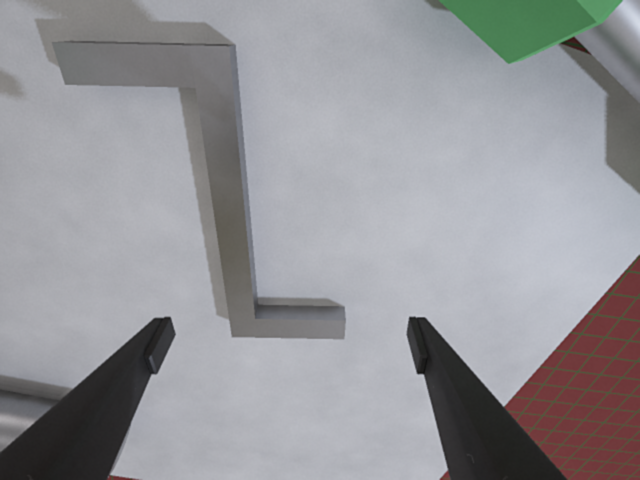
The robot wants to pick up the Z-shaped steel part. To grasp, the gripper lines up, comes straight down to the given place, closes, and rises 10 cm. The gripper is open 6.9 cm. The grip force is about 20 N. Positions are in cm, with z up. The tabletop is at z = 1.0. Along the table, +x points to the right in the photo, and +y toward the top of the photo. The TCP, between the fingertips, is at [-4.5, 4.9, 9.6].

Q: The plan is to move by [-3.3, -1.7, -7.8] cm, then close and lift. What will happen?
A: It's held firmly, and lifts cleanly.
